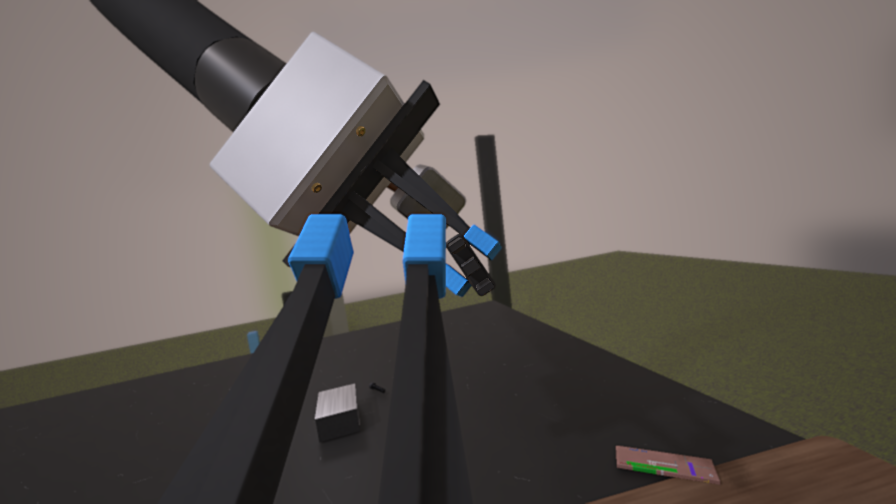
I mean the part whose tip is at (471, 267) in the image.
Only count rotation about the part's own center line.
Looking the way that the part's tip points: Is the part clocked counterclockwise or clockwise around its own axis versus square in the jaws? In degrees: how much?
counterclockwise, 18°
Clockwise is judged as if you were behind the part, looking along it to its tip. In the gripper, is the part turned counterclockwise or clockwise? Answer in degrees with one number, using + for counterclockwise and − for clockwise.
+18
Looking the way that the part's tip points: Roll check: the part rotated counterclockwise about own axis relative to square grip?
yes
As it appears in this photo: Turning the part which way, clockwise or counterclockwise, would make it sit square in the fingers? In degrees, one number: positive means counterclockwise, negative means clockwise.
+18
